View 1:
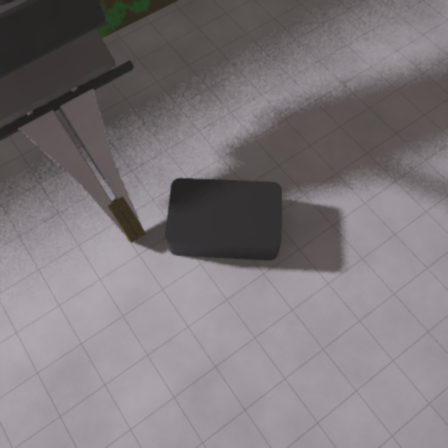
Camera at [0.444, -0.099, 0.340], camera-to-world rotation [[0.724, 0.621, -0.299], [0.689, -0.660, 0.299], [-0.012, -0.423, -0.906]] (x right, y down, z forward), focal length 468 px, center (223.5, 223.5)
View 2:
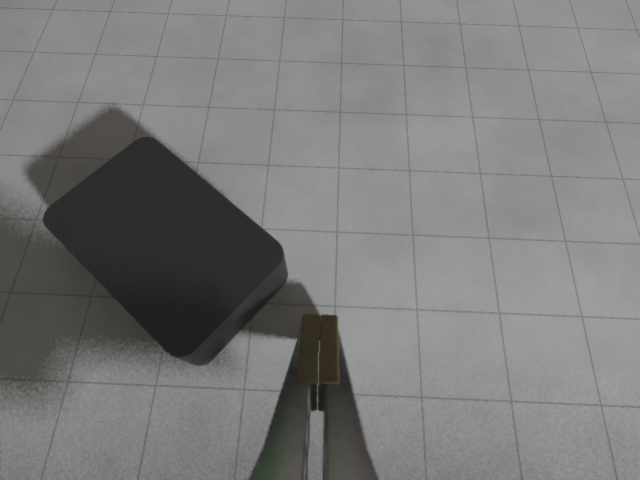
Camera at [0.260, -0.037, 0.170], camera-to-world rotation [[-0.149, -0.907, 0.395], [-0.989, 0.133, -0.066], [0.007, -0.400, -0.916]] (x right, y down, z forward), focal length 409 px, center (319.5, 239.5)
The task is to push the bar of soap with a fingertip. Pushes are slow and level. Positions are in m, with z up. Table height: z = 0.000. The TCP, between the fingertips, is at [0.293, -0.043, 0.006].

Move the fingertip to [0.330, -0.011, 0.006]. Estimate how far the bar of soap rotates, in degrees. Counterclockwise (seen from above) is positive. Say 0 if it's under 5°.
13

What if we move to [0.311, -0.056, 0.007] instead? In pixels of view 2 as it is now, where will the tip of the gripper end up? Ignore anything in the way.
[344, 279]
